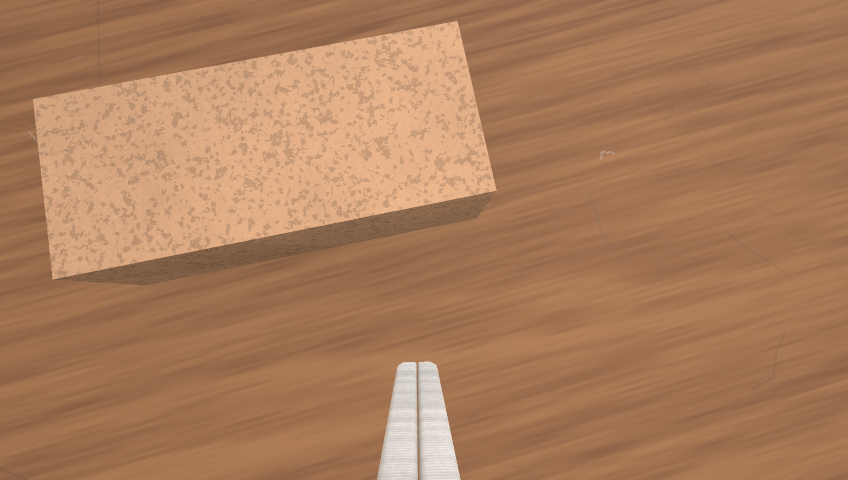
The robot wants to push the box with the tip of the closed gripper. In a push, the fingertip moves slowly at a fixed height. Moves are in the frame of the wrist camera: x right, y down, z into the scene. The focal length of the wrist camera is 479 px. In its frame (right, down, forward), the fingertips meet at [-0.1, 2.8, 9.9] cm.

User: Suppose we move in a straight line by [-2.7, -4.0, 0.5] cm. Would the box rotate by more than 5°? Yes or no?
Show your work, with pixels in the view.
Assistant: The push goes from [417, 374] to [291, 185].
In the view, it goes mostly up.
The center of mass is at [285, 166]. Projected to the push's height, it's at [276, 158].
The push's line passes through the center of mass.
Pushing up, through the center of mass, slides it with almost no turn.
Answer: No
